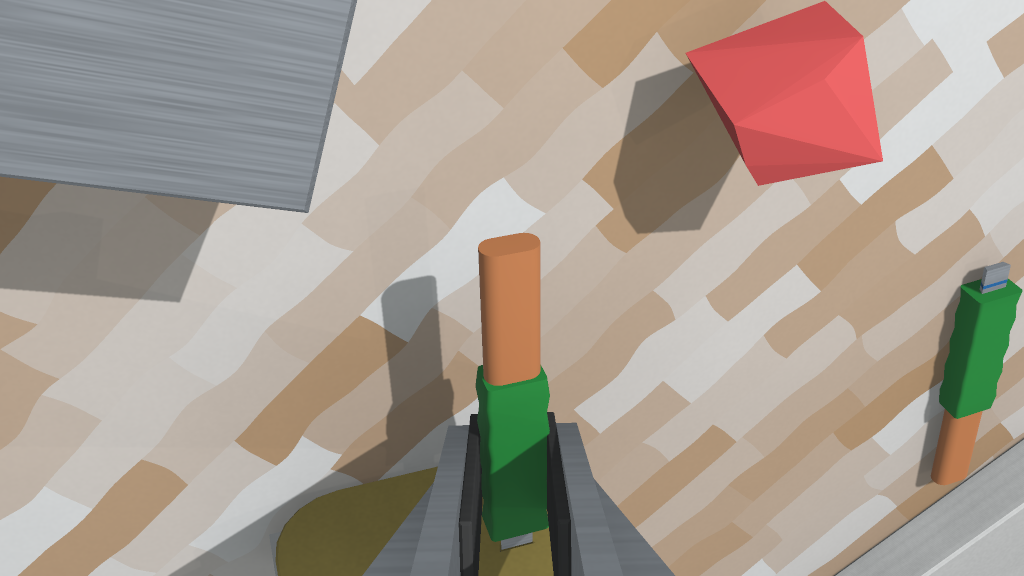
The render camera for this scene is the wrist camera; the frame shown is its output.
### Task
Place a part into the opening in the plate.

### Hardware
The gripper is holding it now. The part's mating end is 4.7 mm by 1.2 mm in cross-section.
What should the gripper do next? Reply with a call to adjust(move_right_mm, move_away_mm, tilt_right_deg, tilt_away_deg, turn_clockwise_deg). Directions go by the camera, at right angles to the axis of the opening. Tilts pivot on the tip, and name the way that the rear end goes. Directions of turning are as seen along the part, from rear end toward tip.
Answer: adjust(-0.1, 0.1, 0, 0, 0)
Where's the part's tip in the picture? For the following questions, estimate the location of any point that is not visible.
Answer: (515, 542)
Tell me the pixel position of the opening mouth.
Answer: (515, 542)
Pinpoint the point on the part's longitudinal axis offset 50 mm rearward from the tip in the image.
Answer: (509, 250)
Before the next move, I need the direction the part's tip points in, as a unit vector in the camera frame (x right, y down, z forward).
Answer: [0.02, 0.82, 0.58]
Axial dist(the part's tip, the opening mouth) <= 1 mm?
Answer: yes
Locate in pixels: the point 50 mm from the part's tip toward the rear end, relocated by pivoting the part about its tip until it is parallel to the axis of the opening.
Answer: (509, 250)
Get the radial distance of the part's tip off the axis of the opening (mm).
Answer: 0.1 mm
